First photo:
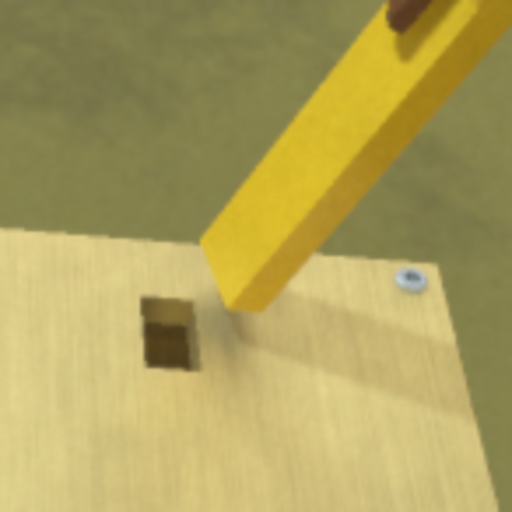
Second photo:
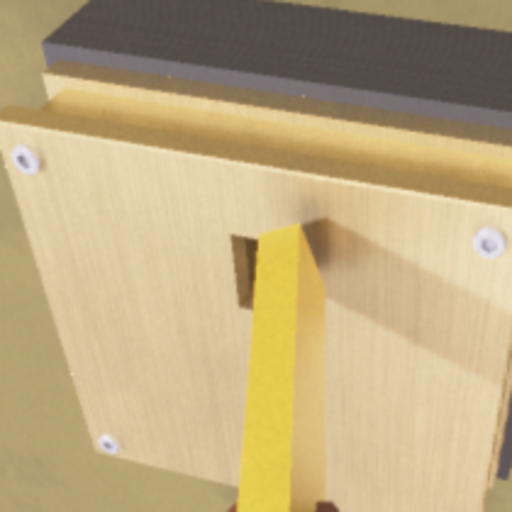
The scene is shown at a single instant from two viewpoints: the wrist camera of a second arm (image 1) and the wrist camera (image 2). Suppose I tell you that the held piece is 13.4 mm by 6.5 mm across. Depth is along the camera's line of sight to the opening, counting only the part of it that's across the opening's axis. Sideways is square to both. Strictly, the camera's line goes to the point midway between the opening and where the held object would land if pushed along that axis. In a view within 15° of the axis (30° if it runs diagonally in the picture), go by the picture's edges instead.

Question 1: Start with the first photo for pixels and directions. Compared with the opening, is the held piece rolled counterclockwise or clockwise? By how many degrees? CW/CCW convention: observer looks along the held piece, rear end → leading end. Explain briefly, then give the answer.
Across its leading end, its midline runs from (215, 250) to (240, 310)
Matched to the opening, that would run from (224, 252) to (230, 308)
So it's rolled about 16° counterclockwise
=> counterclockwise, 16°
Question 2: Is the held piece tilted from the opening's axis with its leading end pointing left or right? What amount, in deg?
left, 18°
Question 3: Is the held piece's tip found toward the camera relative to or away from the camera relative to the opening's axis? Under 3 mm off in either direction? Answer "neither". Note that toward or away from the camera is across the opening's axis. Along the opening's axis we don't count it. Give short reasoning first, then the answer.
The first photo: leading end at (227, 280), opening at (170, 333)
The second photo: leading end at (293, 259), opening at (257, 276)
Let g be the gap along the axis, d the offset away from the first photo's camera, and s the offset to the right in the first photo
s ≈ 6.0 mm
In the first photo it looks 9.9 mm out along the axis: 0.73 g + 0.69 d - 0.01 s = 9.9
In the second photo it looks -5.3 mm out along the axis: 0.69 g - 0.71 d - 0.17 s = -5.3
Solving: g = 4.1 mm, d = 10.1 mm
=> away
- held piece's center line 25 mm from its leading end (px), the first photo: (321, 165)
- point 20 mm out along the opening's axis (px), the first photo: (198, 233)
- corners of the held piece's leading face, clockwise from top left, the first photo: (202, 248), (228, 252), (253, 311), (226, 308)
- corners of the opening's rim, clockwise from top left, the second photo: (230, 233), (277, 242), (283, 316), (238, 307)
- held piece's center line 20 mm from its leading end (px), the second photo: (290, 347)
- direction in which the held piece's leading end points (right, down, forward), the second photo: [-0.01, -0.79, 0.62]
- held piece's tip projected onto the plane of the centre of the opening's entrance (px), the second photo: (302, 244)
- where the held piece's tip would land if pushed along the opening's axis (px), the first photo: (221, 299)
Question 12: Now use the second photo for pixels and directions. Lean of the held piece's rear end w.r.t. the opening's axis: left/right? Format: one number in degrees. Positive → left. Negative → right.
-17
